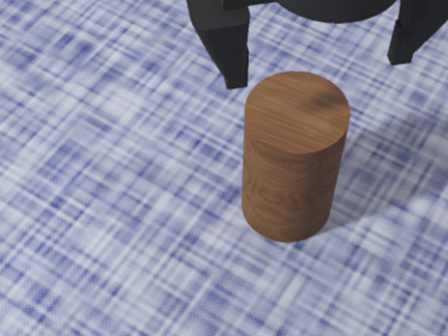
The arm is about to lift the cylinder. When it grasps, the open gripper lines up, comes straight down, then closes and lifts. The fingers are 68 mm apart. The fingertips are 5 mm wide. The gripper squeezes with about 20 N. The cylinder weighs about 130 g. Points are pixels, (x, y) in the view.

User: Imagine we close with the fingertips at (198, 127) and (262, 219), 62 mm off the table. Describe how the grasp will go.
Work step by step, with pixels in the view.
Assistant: Way in: clear.
Between the pads: nothing. They close 10 mm to the side of it.
Answer: The fingers miss it, and close on air.
